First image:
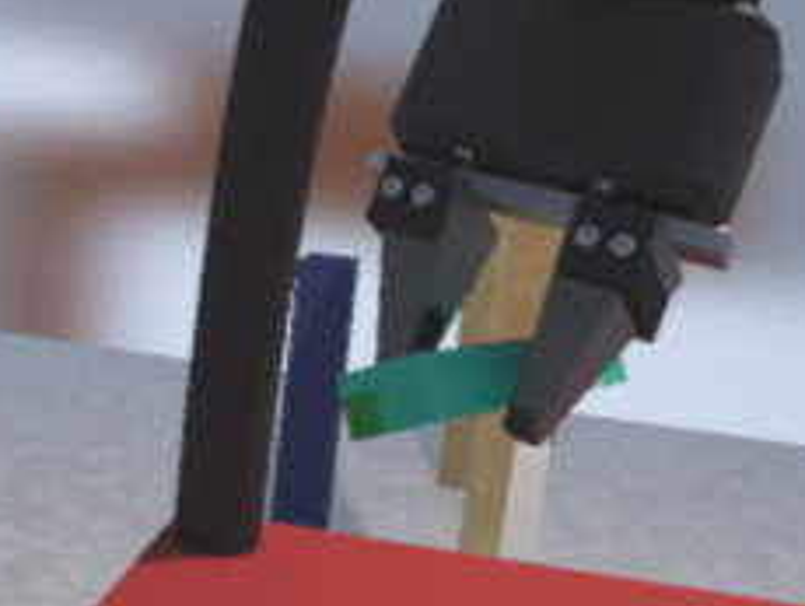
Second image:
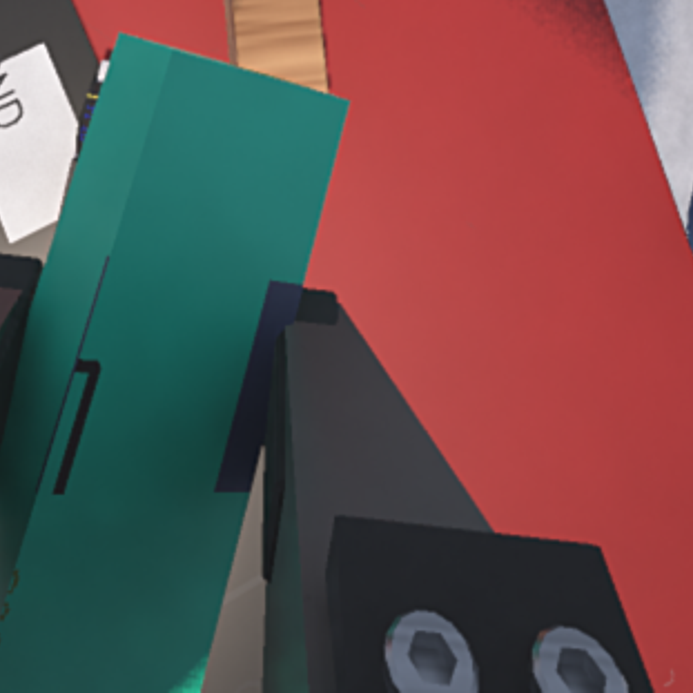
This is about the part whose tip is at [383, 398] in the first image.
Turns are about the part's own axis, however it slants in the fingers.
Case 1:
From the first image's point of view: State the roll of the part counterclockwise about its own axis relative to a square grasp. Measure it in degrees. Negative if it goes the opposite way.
30
